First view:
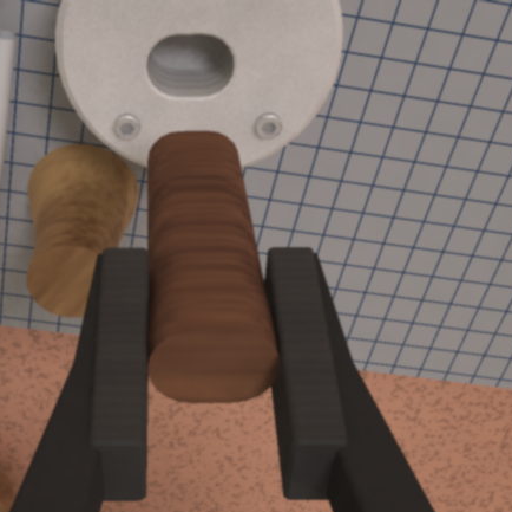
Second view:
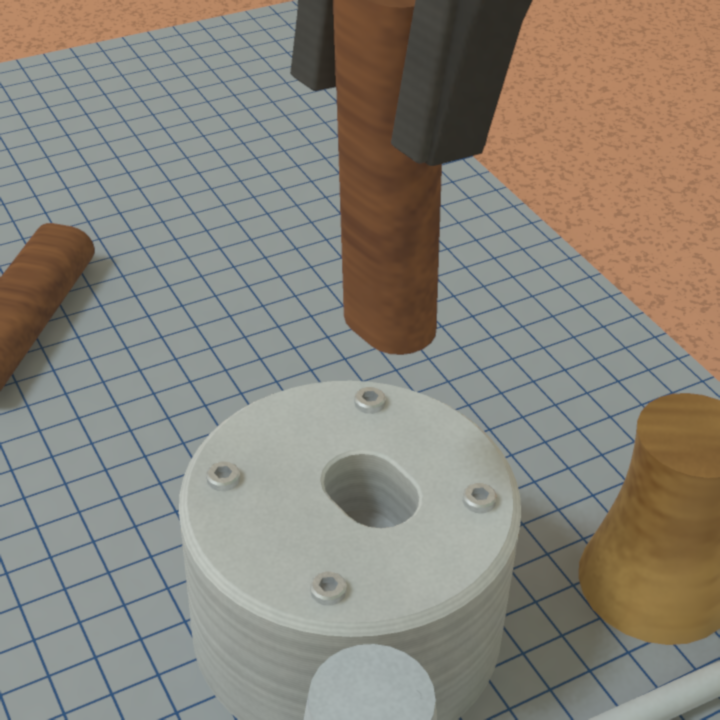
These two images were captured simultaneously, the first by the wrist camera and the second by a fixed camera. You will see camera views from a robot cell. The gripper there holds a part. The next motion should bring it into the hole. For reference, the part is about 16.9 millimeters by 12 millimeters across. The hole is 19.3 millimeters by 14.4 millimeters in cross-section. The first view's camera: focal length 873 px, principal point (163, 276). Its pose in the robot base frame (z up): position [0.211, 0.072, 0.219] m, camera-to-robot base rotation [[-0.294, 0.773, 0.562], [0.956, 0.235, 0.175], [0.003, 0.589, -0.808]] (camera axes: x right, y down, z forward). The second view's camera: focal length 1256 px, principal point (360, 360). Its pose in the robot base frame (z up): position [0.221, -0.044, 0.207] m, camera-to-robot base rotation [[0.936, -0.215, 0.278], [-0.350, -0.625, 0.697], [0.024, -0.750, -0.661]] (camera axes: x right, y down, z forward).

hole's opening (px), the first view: (190, 67)
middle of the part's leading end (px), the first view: (193, 161)
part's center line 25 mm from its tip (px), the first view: (200, 230)
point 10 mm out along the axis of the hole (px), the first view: (191, 86)
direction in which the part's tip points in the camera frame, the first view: [-0.02, -0.56, 0.83]
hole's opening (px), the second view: (371, 487)
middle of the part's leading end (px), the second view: (389, 322)
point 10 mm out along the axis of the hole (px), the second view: (372, 449)
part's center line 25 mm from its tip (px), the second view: (389, 195)
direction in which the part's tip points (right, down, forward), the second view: [0.02, 0.74, 0.67]
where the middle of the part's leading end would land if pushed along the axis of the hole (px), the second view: (381, 484)
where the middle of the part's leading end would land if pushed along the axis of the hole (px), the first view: (187, 76)

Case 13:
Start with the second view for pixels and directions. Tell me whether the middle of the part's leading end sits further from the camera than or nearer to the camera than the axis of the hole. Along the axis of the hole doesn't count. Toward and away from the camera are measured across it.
further

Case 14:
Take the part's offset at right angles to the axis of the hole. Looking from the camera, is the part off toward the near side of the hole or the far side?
Far side

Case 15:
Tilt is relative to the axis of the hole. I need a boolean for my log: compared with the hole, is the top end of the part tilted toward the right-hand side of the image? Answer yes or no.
no

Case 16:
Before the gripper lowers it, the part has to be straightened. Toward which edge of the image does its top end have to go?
Right

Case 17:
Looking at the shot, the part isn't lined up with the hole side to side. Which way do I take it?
Left

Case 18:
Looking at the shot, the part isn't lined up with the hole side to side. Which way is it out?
Right

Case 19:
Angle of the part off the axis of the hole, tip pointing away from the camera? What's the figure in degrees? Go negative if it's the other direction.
1

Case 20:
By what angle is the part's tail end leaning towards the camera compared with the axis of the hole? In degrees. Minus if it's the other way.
1
